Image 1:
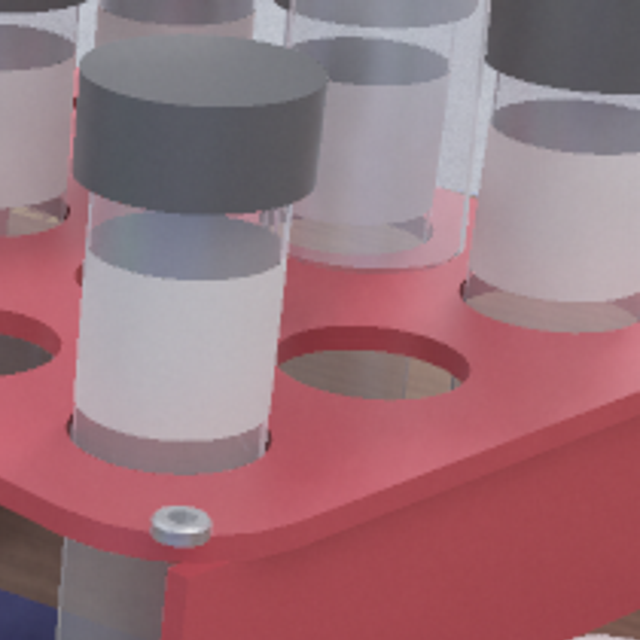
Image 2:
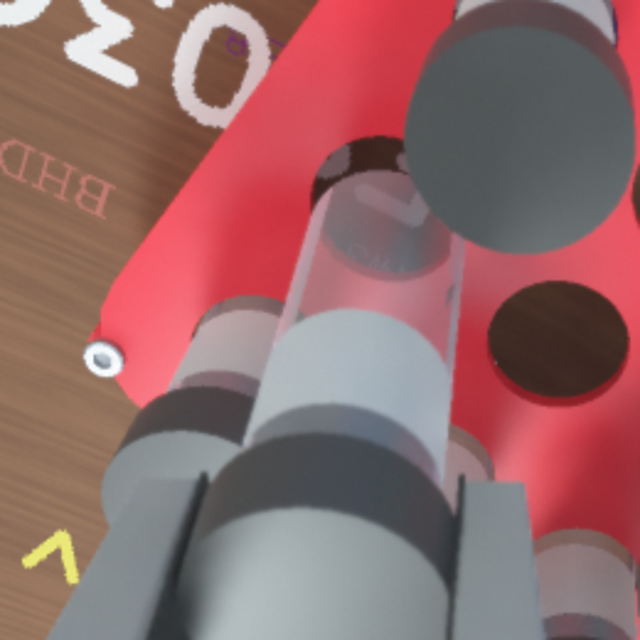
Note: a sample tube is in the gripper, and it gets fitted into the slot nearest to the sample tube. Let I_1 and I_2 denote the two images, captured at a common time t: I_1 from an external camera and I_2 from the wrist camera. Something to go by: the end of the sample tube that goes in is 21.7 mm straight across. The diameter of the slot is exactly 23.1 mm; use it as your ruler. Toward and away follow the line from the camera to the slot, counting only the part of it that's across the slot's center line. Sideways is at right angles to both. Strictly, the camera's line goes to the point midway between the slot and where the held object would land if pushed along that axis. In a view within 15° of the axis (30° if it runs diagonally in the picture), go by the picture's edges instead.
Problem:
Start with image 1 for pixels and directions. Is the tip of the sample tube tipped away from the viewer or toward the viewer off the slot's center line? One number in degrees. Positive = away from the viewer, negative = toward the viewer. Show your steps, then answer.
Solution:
If it were straight, the sample tube would be seen about 70° from end-on
It's seen about 73° from end-on
Its rear end leans 73 - 70 = 3° away from the viewer, so its tip points toward the viewer
Final answer: -3
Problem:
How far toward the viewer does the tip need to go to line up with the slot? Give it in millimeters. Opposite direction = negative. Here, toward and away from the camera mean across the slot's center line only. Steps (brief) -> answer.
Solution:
Image 1: tip at (367, 249), slot at (371, 361)
Image 2: tip at (387, 240), slot at (387, 211)
Let g be the gap along the axis, d the offset away from image 1's camera, and s the offset to the right in image 1
s ≈ -2.1 mm
In image 1 it looks 12.8 mm out along the axis: 0.93 g + 0.37 d = 12.8
In image 2 it looks 3.7 mm out along the axis: 0.42 g + 0.86 d + 0.29 s = 3.7
Solving: g = 14.6 mm, d = -2.1 mm
Final answer: -2.1
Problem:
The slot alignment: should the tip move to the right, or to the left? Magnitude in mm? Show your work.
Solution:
Tip at (367, 249), slot at (371, 361)
Gap along the axis ≈ 14.6 mm
Pushed straight in, it lands at (352, 366)
Its miss has a component of 17.9 px to the left
Scale that way ≈ 8.62 px/mm
Offset = 17.9 / 8.62 = 2.1 mm
Final answer: Right, 2.1 mm
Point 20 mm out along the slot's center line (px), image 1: (392, 200)
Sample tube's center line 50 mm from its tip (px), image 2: (346, 456)
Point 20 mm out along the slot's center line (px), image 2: (368, 270)
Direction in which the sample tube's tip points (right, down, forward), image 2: [-0.02, -0.65, 0.76]
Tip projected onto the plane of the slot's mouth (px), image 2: (400, 199)
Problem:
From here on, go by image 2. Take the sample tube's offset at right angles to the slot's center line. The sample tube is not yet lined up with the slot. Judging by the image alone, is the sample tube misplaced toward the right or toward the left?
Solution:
Toward the right
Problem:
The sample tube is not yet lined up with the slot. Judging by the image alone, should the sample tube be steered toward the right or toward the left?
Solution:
Toward the left
